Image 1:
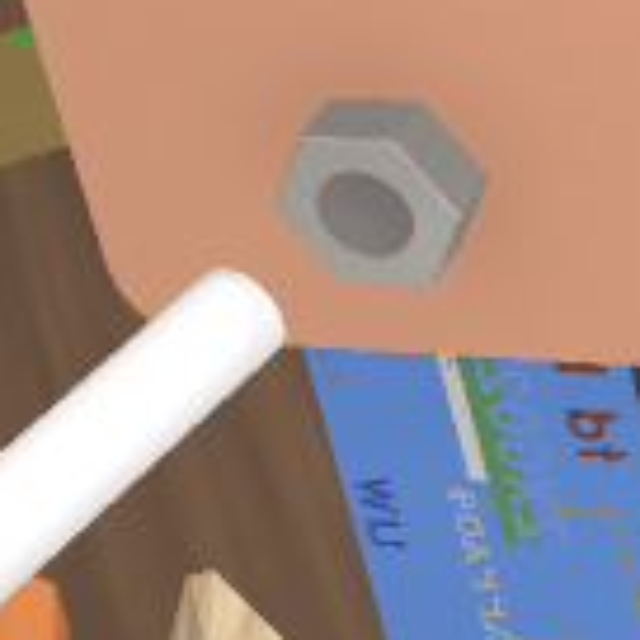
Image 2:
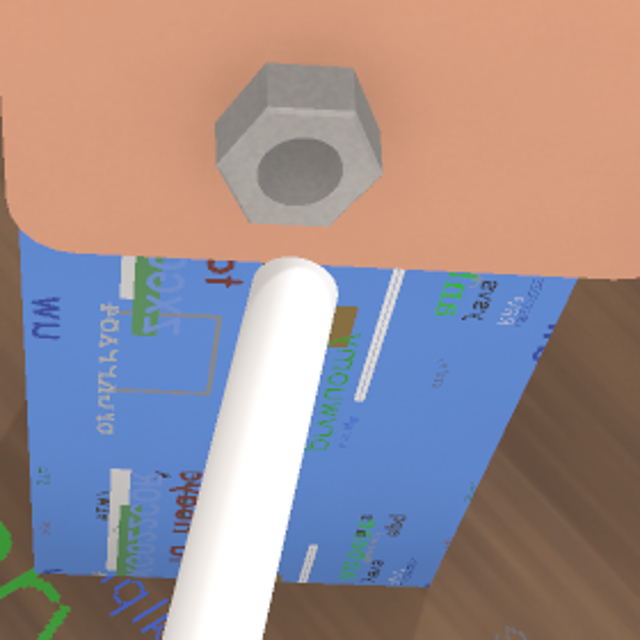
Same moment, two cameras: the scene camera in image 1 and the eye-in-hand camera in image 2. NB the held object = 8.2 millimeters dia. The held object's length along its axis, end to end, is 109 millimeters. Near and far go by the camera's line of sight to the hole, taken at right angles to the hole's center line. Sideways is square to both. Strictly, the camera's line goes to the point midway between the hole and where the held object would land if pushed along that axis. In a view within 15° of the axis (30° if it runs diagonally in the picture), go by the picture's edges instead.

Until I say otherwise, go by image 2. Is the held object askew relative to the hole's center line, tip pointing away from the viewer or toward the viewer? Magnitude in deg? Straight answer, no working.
away, 3°
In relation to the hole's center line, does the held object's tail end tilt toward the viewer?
yes
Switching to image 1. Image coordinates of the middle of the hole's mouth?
(364, 214)
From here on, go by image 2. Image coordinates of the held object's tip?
(294, 290)
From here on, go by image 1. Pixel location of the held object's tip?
(241, 312)
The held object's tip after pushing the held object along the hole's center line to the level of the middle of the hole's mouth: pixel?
(338, 182)
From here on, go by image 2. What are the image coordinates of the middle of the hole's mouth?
(299, 172)
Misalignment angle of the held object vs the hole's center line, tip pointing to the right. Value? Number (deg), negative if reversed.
12
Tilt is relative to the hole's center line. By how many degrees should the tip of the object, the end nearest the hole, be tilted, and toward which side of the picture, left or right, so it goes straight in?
12° to the left
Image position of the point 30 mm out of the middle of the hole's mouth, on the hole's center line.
(310, 418)
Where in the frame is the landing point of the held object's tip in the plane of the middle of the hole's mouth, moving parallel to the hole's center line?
(289, 146)
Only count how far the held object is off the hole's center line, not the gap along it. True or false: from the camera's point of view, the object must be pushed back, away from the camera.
True
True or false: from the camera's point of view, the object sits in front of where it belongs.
True
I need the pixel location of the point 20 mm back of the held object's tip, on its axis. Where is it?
(254, 461)
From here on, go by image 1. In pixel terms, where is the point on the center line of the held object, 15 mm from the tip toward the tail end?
(115, 425)
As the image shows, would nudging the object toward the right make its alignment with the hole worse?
No
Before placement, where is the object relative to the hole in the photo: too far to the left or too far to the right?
It's too far to the left.
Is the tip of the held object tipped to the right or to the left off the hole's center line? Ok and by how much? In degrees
right, 10°
